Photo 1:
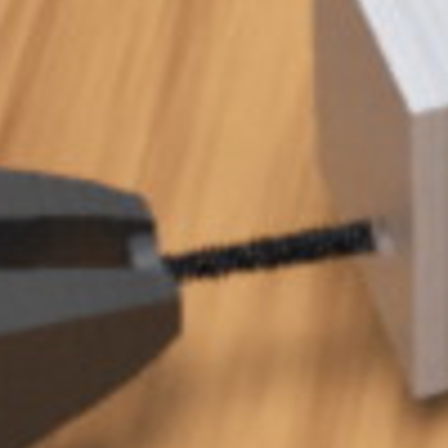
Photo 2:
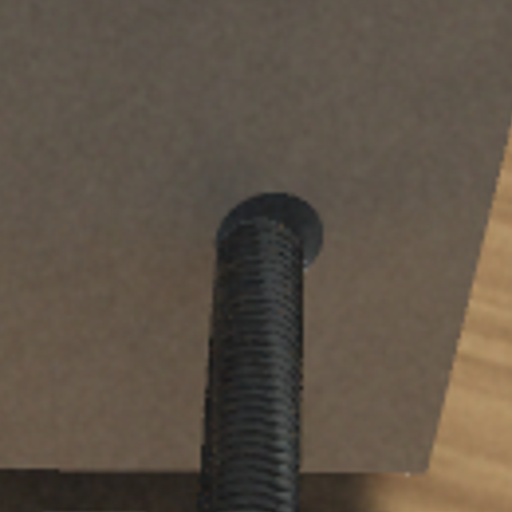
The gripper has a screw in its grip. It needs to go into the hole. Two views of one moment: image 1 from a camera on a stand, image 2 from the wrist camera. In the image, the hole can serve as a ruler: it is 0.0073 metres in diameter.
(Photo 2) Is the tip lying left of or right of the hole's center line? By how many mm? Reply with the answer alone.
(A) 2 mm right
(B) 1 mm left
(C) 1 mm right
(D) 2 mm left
B
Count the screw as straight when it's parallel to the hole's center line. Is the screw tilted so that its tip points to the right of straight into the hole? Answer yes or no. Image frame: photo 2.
yes
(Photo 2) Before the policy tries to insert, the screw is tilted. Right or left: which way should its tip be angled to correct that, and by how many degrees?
Left, 7 degrees
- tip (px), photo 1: [372, 235]
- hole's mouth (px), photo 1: [384, 236]
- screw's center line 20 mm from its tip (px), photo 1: [241, 257]
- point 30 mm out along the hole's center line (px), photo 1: [192, 284]
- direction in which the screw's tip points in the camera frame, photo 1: [0.97, -0.13, 0.19]
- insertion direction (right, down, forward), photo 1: [0.94, -0.18, 0.29]
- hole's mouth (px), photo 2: [269, 240]
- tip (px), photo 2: [259, 254]
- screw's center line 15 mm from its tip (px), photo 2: [253, 394]
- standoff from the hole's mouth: 2 mm
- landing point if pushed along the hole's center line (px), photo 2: [257, 240]
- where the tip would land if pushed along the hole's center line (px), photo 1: [383, 233]
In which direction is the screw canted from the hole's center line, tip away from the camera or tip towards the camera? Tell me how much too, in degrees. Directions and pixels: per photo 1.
5 deg towards
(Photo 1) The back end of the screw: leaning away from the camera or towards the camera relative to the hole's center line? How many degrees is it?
5 deg away
